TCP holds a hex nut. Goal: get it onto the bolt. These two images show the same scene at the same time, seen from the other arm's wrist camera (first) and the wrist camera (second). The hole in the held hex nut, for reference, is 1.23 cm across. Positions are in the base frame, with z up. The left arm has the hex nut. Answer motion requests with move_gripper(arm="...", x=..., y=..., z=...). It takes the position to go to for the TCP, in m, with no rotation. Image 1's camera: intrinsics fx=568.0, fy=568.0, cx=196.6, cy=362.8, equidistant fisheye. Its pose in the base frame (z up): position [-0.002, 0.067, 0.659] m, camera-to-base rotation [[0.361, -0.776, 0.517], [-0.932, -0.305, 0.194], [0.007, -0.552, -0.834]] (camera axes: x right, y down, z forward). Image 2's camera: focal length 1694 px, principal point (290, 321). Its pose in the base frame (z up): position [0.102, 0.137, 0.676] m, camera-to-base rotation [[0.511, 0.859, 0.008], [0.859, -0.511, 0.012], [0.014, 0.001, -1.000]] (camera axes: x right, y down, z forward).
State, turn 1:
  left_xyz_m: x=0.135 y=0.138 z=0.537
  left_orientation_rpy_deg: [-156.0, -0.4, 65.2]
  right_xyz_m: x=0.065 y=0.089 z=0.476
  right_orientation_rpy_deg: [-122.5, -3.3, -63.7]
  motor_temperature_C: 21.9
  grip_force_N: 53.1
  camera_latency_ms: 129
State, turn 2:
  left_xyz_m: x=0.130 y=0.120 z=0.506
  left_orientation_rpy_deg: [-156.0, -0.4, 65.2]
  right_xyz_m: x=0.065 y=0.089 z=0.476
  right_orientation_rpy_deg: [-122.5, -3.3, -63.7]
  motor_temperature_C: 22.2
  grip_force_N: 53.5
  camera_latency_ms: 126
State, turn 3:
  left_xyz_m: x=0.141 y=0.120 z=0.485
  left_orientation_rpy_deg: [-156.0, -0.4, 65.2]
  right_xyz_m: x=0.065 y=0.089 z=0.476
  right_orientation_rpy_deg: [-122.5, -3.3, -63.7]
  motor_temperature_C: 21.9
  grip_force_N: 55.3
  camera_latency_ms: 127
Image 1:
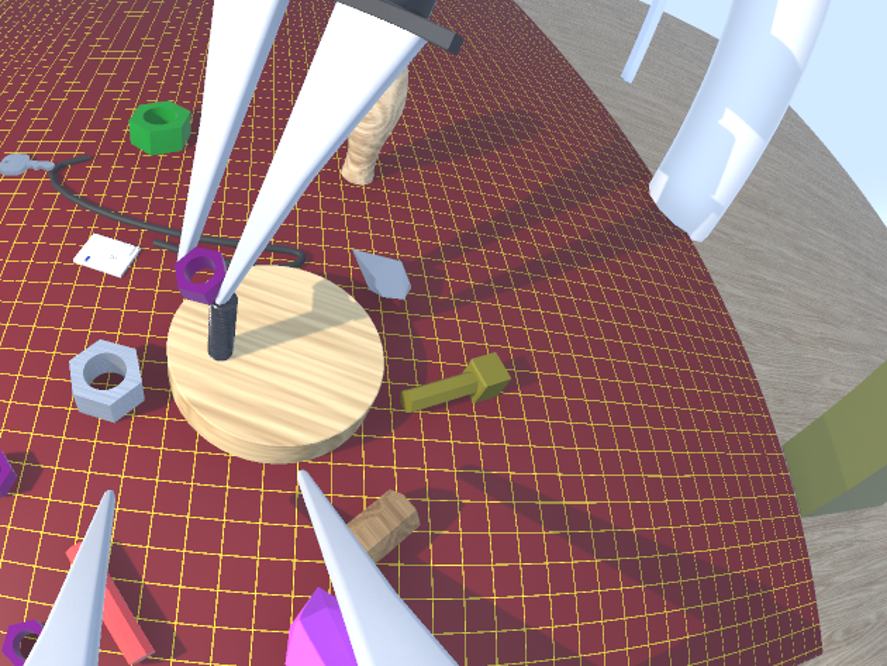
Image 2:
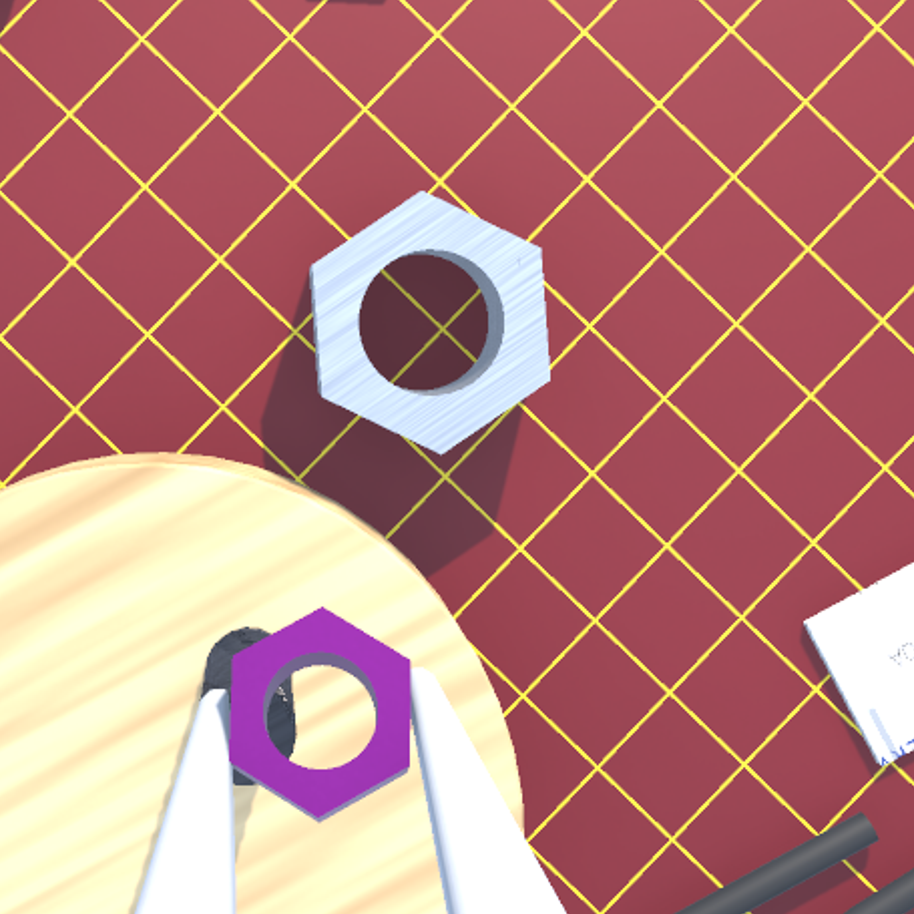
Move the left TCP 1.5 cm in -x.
move_gripper(arm="left", x=0.126, y=0.120, z=0.485)

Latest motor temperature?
21.9 C

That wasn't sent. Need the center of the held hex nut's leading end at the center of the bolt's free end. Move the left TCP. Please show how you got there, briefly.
Now at x=0.141 y=0.120 z=0.485
Move by x=-0.002 y=-0.009 z=-0.005
x: 0.141 - 0.002 = 0.139
y: 0.120 - 0.009 = 0.111
z: 0.485 - 0.005 = 0.480
Answer: move_gripper(arm="left", x=0.139, y=0.111, z=0.480)
